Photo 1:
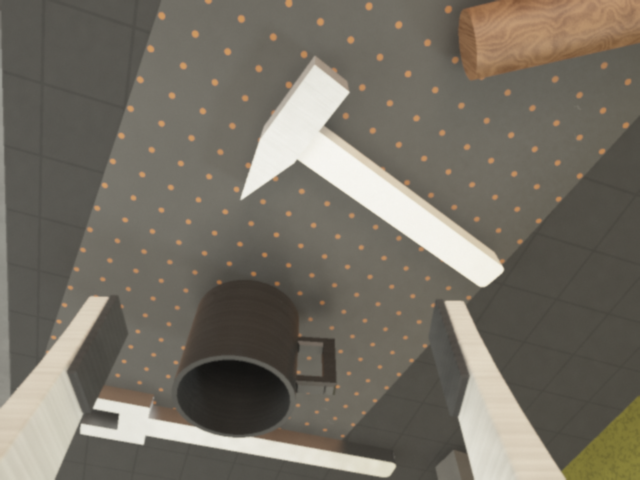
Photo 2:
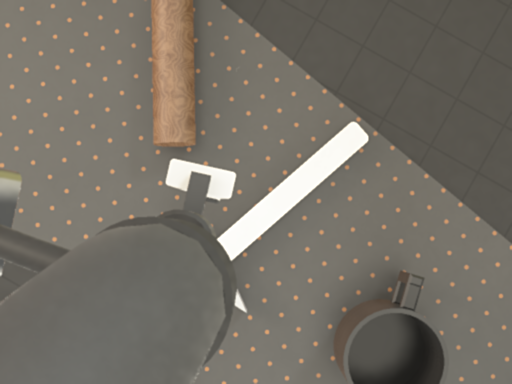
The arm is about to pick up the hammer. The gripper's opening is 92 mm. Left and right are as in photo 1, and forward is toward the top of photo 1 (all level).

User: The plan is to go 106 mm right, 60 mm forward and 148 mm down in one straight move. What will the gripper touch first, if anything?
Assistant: The wooden rod
